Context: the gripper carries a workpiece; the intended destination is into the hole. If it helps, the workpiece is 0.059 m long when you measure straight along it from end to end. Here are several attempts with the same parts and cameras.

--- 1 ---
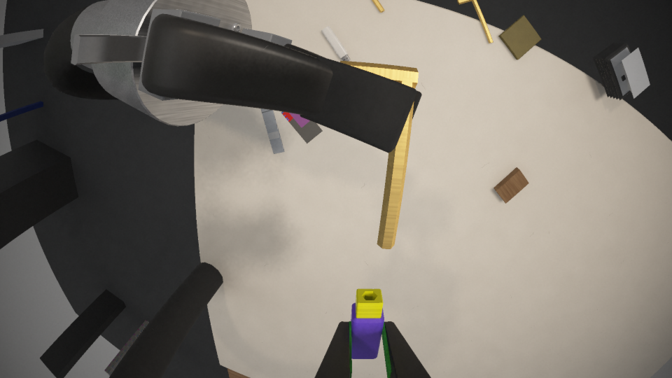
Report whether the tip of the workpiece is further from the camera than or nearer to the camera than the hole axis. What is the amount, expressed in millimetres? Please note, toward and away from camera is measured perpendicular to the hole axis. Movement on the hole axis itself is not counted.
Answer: Nearer, 1.6 mm

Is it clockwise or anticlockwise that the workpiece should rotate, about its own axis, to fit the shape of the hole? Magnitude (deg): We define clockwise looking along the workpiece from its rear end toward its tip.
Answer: Anticlockwise, 1 degree

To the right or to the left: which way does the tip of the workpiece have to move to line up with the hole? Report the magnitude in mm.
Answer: Left, 3.8 mm

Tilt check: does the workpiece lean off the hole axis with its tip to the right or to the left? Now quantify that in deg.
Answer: Left, 2 degrees

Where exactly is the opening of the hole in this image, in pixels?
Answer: (369, 295)

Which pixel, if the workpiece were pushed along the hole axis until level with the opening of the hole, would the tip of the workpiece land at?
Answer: (378, 299)

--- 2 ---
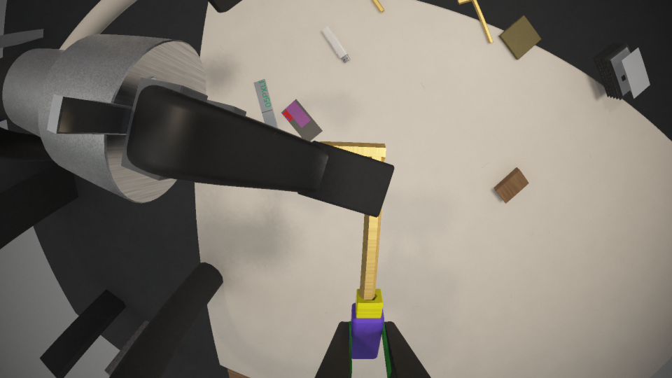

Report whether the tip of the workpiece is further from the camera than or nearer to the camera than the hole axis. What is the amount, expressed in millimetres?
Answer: Nearer, 1.7 mm

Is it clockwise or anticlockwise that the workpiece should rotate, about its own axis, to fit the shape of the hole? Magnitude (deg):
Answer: Clockwise, 1 degree

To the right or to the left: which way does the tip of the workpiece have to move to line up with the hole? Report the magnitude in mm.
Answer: Right, 1.0 mm

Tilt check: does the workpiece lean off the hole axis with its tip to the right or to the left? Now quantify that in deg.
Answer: Right, 1 degree

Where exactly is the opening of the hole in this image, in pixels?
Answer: (369, 295)

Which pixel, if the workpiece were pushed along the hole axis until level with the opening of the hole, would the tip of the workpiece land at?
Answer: (366, 298)

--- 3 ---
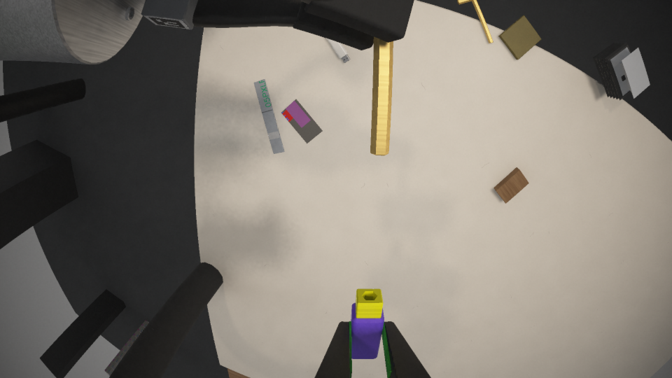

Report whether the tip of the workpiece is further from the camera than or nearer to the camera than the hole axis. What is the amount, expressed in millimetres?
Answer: Further, 3.6 mm

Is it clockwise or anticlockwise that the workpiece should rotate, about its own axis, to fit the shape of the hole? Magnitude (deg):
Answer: 0 degrees

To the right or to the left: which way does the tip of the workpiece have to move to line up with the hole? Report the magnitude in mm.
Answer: Right, 0.7 mm

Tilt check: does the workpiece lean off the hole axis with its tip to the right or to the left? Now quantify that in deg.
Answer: 0 degrees

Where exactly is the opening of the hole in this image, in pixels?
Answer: (369, 295)

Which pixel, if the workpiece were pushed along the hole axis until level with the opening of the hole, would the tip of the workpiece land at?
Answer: (368, 289)

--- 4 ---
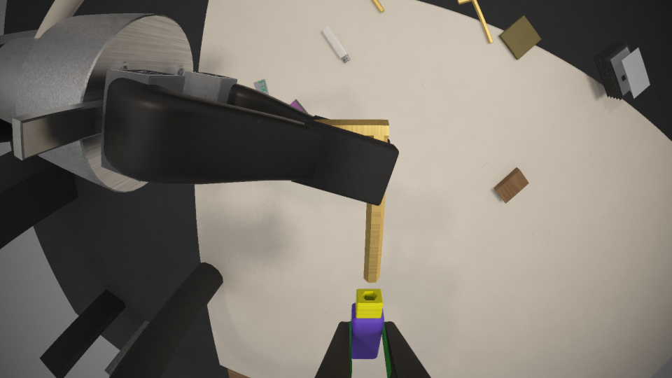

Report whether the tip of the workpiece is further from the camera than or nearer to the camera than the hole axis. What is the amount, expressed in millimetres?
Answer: Further, 0.1 mm

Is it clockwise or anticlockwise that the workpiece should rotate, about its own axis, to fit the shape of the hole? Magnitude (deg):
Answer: 0 degrees

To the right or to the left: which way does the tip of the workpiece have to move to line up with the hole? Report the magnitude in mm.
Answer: 0.0 mm

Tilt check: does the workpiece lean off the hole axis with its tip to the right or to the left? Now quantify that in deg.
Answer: Right, 2 degrees

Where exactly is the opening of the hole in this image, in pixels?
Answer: (369, 295)

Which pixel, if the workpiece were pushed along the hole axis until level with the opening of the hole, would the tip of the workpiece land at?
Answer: (369, 295)

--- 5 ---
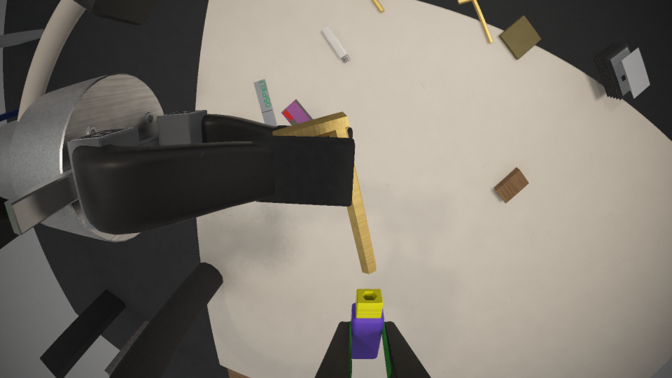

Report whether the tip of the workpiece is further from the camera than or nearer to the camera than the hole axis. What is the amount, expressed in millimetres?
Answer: Further, 1.7 mm

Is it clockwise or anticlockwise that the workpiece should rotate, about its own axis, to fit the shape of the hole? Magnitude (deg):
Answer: Clockwise, 24 degrees

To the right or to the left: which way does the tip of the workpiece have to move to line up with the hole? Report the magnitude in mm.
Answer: Right, 1.1 mm

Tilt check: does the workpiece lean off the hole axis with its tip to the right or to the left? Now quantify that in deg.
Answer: Right, 14 degrees

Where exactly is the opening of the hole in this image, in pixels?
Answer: (369, 295)

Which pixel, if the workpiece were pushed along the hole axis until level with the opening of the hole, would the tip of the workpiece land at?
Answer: (367, 292)

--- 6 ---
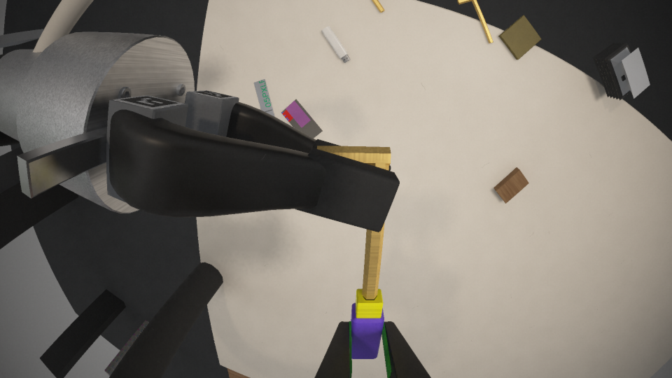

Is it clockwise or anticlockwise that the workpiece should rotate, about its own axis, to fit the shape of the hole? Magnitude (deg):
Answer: 0 degrees

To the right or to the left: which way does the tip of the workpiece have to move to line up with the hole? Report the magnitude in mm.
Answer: 0.0 mm

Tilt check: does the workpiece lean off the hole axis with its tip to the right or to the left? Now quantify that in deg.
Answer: Right, 1 degree

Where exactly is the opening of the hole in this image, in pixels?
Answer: (369, 295)

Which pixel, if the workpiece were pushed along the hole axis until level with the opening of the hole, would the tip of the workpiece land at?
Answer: (369, 295)

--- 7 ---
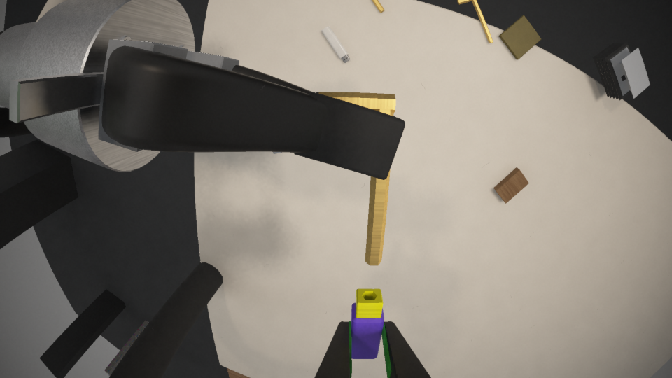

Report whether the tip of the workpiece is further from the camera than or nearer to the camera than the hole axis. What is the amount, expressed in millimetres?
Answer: 0.0 mm

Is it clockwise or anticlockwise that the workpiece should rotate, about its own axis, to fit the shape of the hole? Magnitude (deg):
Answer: 0 degrees

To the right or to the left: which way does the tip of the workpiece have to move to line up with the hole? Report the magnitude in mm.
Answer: 0.0 mm

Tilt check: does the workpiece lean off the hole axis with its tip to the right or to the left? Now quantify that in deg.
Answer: 0 degrees

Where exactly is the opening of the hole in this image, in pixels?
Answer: (369, 295)

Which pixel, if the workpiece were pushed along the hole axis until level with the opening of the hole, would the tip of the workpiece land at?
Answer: (369, 295)

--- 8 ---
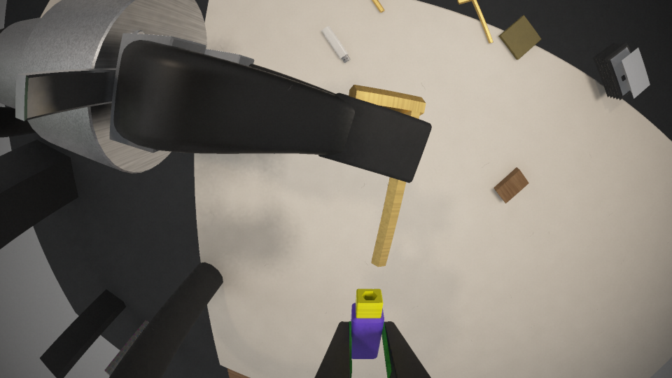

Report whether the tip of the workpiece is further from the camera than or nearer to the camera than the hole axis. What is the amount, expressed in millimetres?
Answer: Nearer, 0.8 mm

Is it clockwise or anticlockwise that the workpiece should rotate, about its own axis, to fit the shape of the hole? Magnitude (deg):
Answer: Clockwise, 20 degrees

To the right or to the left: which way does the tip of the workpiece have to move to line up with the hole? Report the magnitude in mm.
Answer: Left, 2.0 mm

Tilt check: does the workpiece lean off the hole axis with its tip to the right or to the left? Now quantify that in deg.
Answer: Left, 7 degrees

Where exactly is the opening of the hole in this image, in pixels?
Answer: (369, 295)

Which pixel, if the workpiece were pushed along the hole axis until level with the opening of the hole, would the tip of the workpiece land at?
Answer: (374, 297)
